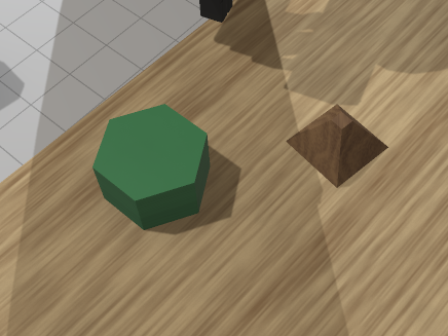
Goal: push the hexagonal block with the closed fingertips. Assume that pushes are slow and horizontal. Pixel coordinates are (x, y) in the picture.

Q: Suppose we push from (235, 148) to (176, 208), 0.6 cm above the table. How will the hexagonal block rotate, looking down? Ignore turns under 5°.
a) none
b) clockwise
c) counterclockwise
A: b
